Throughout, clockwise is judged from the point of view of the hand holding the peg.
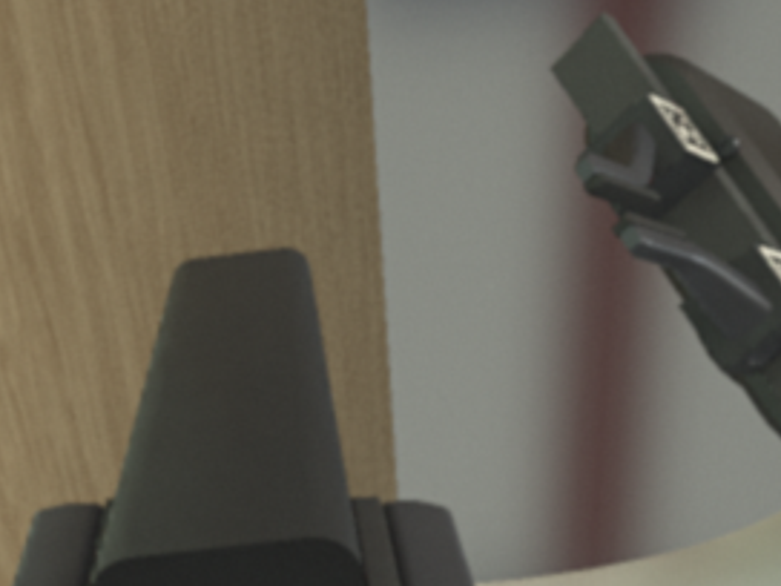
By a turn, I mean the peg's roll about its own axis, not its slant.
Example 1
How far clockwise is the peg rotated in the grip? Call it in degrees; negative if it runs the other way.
-7
